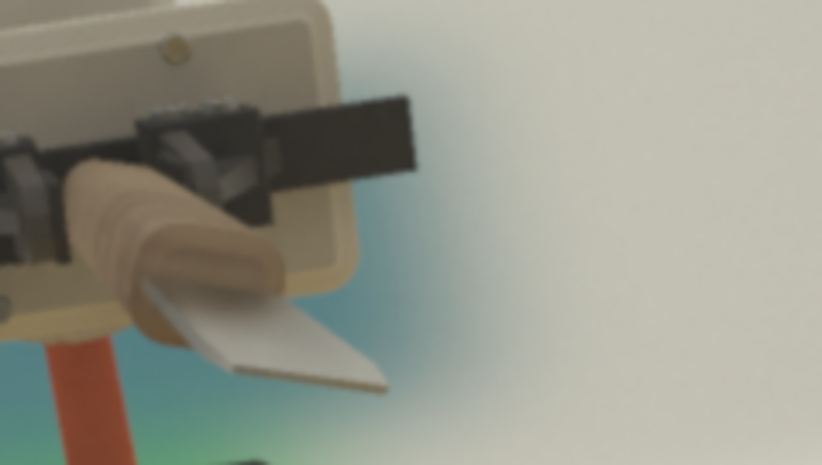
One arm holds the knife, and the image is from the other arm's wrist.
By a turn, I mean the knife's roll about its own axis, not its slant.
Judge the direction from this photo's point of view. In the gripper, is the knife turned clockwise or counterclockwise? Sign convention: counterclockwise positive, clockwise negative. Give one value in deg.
-17
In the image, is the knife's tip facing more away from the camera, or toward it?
toward
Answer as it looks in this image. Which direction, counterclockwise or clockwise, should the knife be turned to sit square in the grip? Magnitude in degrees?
17 deg counterclockwise
